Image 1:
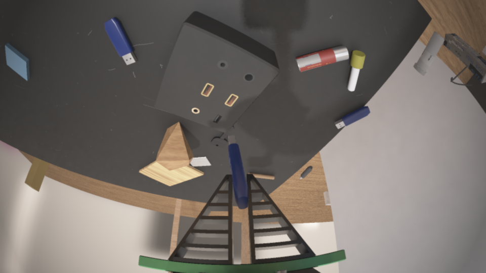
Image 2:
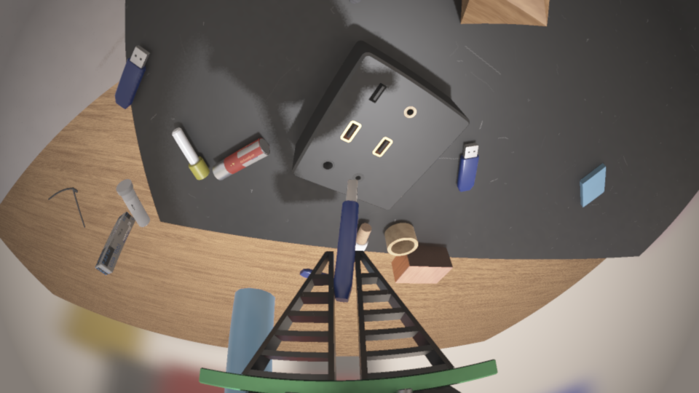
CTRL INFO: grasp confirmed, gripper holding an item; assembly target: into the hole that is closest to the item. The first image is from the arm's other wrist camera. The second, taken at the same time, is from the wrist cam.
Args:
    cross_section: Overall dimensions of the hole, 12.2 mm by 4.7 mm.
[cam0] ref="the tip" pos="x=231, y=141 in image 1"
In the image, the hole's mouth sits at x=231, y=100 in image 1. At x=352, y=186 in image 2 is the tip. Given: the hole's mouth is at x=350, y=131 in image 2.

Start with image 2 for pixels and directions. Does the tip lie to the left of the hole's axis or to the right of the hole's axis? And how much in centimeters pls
0.28 cm left
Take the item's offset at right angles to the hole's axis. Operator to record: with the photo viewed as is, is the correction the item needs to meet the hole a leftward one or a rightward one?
Rightward
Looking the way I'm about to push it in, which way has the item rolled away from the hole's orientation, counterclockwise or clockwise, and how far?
Counterclockwise, 31°.
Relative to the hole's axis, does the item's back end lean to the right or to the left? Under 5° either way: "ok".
Left
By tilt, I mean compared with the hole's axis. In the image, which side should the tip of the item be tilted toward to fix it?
Left
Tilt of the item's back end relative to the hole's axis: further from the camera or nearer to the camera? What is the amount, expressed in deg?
15° further
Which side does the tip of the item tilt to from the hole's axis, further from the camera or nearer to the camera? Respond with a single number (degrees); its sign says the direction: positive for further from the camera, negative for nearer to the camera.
-15
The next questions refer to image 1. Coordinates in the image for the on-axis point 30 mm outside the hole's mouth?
x=229, y=125
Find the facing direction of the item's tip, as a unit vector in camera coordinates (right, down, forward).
[-0.15, -0.59, 0.79]
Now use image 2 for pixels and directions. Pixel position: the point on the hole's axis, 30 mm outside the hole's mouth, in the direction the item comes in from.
x=355, y=161
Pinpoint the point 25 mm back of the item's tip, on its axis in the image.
x=348, y=236
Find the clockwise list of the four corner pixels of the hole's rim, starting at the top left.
x=352, y=122, x=359, y=125, x=348, y=140, x=342, y=137
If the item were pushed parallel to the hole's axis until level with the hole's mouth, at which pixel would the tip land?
x=346, y=134
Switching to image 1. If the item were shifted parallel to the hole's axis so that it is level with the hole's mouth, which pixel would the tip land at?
x=234, y=99
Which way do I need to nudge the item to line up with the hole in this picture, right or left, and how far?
Left, 2.5 mm
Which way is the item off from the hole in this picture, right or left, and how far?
Right, 2.5 mm
